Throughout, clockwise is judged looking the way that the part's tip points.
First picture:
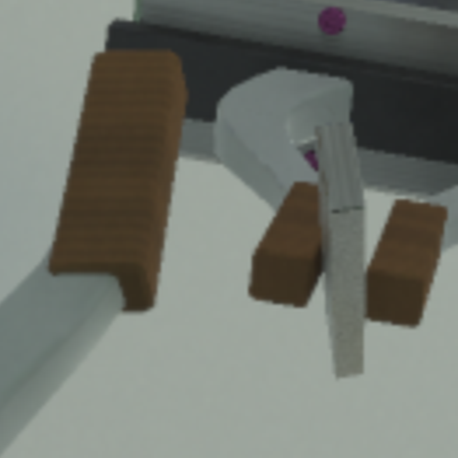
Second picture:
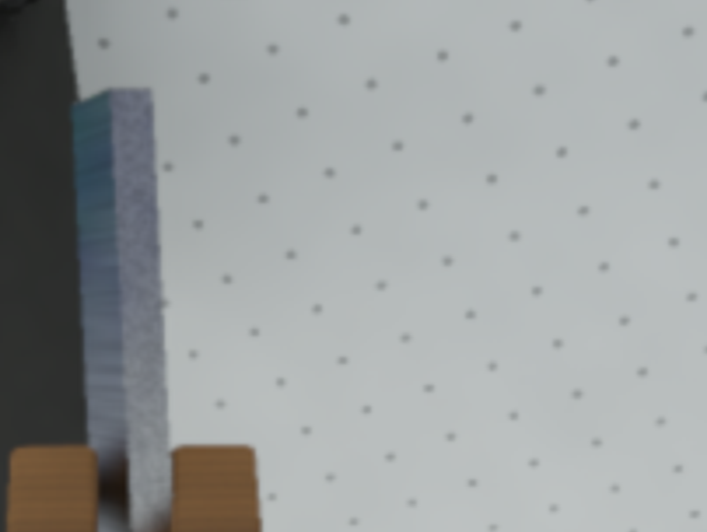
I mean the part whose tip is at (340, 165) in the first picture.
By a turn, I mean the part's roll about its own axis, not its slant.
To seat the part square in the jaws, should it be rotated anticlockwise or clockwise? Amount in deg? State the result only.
anticlockwise, 21°
